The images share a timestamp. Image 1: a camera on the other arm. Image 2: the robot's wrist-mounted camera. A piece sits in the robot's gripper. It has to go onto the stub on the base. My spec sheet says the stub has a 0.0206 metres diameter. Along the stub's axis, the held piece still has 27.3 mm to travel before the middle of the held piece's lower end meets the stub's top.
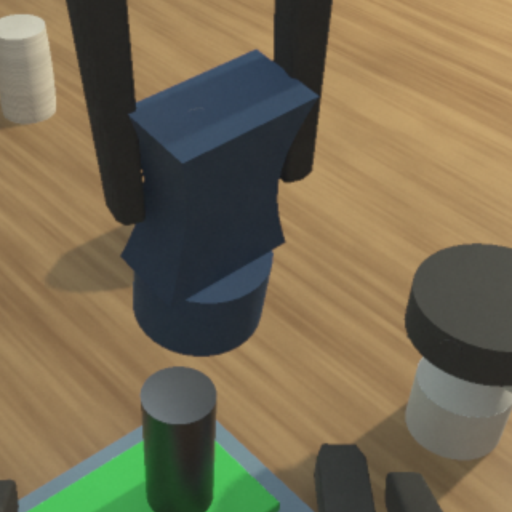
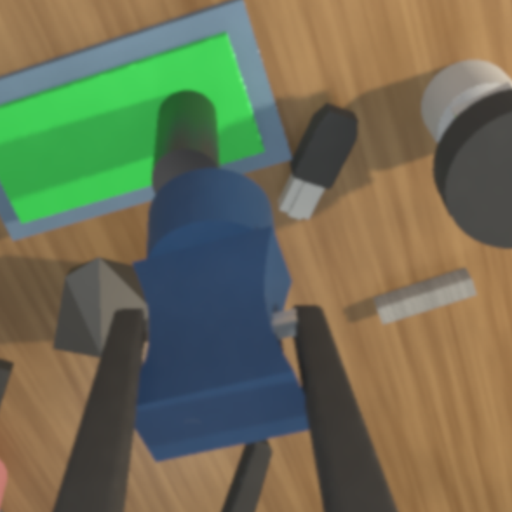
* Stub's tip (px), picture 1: (178, 394)
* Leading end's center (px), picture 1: (197, 305)
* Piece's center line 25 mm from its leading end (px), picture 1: (205, 236)
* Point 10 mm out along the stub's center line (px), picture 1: (178, 369)
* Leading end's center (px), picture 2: (209, 217)
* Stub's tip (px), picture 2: (185, 180)
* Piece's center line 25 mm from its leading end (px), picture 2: (213, 285)
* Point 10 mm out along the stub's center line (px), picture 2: (185, 197)
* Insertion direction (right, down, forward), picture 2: [0.01, -0.48, 0.88]
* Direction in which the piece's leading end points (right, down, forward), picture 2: [-0.01, -0.60, 0.80]
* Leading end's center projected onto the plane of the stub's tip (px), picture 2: (208, 169)
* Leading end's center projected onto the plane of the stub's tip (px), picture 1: (196, 378)

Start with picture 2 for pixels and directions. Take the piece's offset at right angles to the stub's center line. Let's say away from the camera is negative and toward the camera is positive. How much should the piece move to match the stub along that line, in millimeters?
-3.6 mm

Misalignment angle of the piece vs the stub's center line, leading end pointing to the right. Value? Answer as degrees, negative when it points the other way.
-1

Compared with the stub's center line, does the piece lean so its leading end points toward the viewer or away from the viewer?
Toward

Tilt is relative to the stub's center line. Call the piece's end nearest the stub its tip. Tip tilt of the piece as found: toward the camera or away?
As found, the tip is tilted 8° toward the camera.

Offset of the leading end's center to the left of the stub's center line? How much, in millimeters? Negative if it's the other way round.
-6.6

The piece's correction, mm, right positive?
-6.6 mm

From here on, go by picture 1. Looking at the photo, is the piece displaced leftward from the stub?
No

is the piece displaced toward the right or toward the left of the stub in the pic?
toward the right

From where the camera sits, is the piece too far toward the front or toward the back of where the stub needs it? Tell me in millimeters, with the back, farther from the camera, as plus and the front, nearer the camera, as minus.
+5.7 mm
